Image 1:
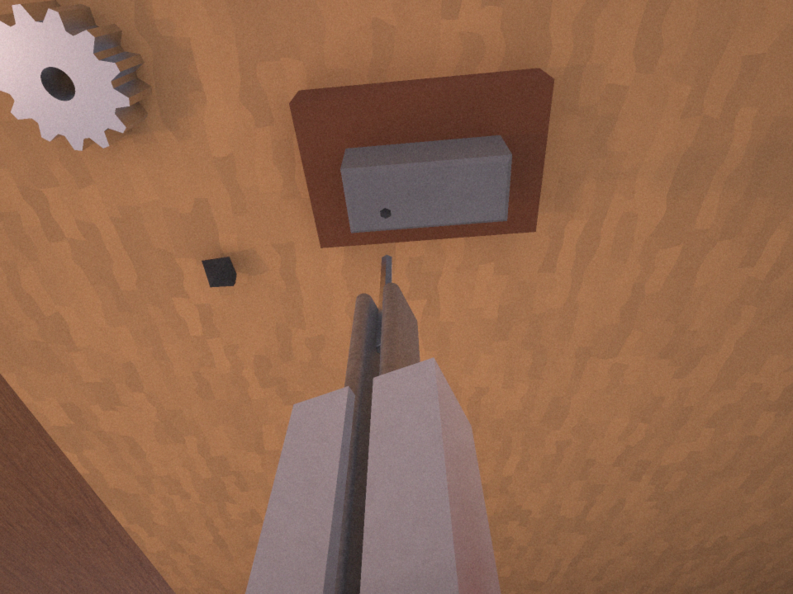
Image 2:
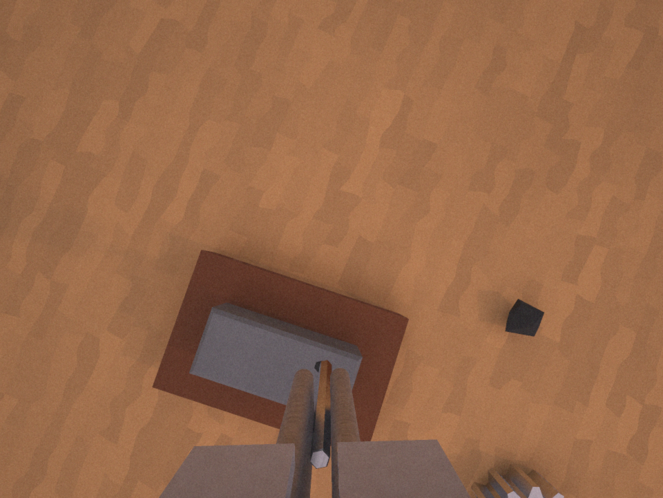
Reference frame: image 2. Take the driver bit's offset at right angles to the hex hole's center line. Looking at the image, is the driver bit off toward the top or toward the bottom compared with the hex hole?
It's off toward the top of the image.
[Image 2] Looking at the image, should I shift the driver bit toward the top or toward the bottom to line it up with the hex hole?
Shift it toward the bottom of the image.
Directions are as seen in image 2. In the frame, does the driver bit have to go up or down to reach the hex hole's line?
It has to go down in the frame.
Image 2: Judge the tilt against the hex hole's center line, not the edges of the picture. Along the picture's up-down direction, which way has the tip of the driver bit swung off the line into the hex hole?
Upward
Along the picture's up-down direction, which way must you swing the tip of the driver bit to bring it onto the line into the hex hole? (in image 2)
Downward
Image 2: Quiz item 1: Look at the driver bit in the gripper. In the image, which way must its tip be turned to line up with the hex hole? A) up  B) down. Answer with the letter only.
B
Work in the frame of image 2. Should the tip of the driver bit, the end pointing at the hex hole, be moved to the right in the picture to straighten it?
No
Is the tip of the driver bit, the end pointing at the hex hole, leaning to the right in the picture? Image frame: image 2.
Yes
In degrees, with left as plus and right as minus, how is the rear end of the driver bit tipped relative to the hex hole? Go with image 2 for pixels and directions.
+2°
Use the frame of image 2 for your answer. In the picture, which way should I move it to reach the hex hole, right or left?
left
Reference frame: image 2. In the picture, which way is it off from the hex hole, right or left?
right
